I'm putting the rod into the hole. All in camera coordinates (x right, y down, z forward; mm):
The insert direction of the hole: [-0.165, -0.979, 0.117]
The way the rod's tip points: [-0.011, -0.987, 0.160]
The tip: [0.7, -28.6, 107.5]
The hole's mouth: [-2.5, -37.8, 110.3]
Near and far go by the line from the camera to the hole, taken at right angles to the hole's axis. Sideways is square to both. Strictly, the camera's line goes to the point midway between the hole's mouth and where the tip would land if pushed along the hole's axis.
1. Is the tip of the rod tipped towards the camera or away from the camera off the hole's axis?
Away
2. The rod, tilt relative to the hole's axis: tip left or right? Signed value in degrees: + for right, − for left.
9
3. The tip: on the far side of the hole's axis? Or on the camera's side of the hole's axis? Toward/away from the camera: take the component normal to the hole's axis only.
Camera's side
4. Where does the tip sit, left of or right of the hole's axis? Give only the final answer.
Right
